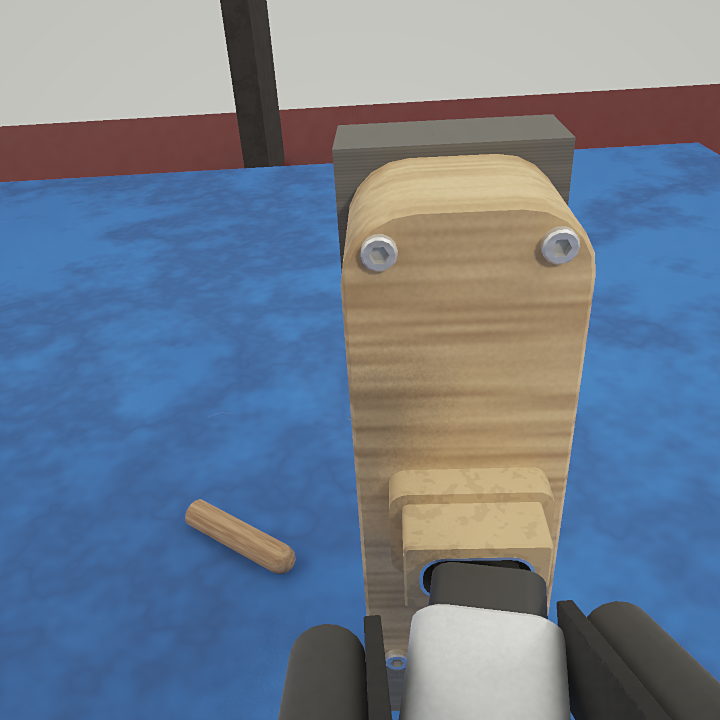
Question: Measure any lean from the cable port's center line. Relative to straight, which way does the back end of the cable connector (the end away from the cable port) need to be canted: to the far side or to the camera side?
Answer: Camera side
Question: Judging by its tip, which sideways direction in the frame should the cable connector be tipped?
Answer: Left
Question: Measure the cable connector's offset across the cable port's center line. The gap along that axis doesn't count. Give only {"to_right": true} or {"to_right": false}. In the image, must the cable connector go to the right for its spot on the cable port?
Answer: {"to_right": false}
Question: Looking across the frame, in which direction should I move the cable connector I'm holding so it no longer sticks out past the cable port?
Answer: To the left.
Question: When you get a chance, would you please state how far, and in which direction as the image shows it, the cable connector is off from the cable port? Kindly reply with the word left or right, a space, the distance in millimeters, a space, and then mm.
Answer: right 1.5 mm
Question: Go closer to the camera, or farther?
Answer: Farther.
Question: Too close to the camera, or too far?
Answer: Too close.
